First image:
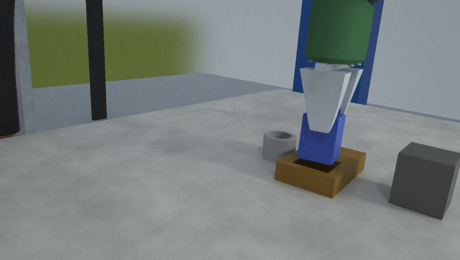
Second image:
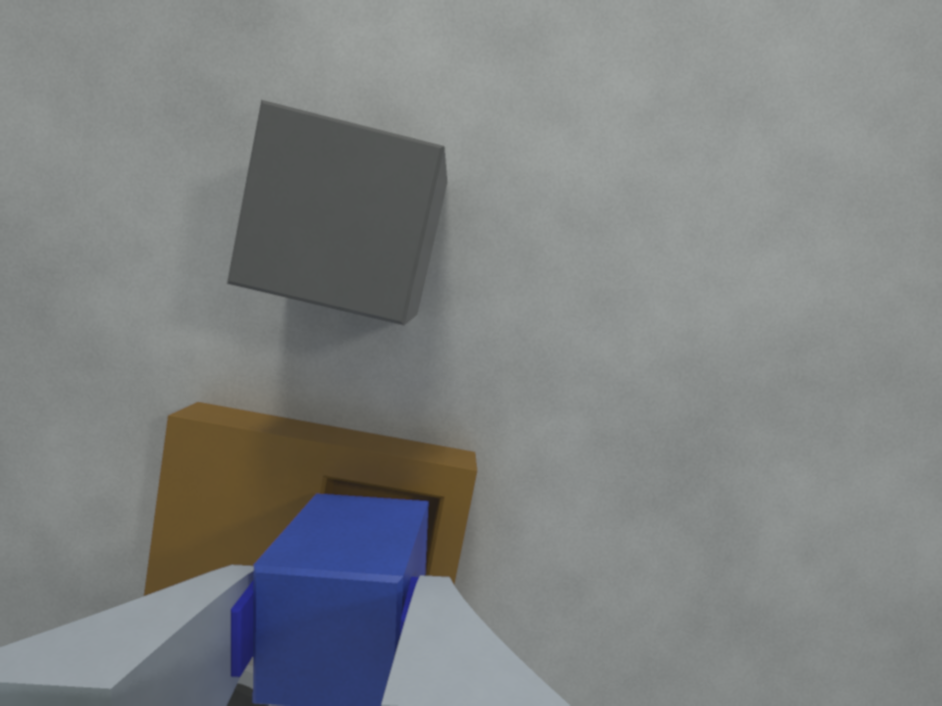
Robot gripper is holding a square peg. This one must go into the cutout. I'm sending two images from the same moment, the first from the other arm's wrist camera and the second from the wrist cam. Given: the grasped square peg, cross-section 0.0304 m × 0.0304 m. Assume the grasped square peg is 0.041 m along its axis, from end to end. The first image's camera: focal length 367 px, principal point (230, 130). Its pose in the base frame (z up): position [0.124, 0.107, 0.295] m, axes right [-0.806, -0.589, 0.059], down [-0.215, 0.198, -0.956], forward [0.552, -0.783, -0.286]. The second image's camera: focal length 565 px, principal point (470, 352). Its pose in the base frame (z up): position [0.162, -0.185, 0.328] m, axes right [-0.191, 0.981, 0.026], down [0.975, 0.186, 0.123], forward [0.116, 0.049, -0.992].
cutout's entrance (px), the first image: (317, 162)
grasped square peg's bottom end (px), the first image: (318, 158)
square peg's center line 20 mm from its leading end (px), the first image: (321, 137)
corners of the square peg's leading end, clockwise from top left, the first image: (298, 158), (307, 151), (337, 158), (330, 165)
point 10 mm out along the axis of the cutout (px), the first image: (318, 152)
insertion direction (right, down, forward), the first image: [-0.06, 0.96, 0.29]
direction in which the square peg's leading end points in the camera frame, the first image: [-0.10, 0.97, 0.22]
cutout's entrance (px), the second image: (373, 543)
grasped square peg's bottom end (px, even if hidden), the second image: (371, 549)
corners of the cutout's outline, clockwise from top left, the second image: (326, 479), (440, 499), (419, 605), (307, 587)
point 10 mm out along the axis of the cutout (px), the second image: (368, 561)
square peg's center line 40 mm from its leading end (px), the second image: (326, 640)
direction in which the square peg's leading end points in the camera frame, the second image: [0.05, -0.12, 0.99]
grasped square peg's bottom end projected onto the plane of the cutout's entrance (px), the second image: (373, 543)
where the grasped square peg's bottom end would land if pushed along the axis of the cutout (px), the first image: (317, 162)
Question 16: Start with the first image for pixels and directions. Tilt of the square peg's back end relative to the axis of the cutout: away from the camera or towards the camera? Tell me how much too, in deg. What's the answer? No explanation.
away, 4 degrees
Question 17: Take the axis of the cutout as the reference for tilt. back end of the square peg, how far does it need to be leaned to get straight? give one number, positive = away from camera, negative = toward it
-4°
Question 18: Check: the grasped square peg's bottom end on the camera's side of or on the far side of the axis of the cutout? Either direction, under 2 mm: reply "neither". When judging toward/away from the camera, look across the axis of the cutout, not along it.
neither
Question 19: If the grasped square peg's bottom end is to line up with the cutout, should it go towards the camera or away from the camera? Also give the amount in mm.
towards, 0.1 mm
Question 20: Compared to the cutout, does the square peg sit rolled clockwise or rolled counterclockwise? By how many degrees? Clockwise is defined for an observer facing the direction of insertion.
counterclockwise, 8 degrees
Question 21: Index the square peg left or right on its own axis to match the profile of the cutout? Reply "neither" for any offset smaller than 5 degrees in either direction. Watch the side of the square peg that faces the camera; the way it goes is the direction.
left
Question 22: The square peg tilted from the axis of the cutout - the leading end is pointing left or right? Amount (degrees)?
left, 1 degree
